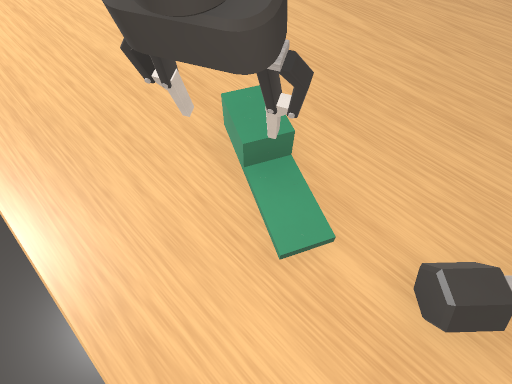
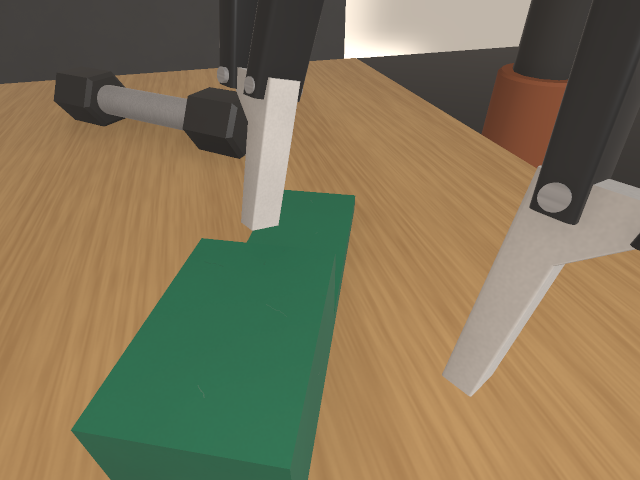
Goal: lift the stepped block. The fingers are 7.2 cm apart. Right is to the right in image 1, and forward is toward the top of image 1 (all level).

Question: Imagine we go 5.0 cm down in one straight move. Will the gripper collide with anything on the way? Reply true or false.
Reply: true
